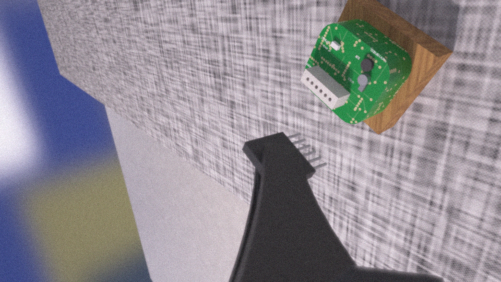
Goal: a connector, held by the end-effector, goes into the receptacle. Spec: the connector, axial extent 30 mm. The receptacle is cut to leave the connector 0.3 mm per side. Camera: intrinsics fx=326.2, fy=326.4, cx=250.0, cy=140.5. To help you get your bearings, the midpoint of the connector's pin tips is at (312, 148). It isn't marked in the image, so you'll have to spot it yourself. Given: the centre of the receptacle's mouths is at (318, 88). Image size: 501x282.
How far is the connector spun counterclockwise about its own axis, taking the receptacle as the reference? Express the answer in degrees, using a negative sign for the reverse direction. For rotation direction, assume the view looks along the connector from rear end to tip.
0
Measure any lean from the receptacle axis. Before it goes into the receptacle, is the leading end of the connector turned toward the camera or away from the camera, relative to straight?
away
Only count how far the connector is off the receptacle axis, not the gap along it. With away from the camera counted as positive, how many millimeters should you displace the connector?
18.3 mm
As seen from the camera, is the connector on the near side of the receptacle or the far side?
near
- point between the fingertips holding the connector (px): (276, 156)
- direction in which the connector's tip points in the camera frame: [0.78, -0.21, 0.59]
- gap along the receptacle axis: 37.0 mm
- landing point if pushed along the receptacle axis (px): (363, 123)
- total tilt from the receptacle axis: 6°
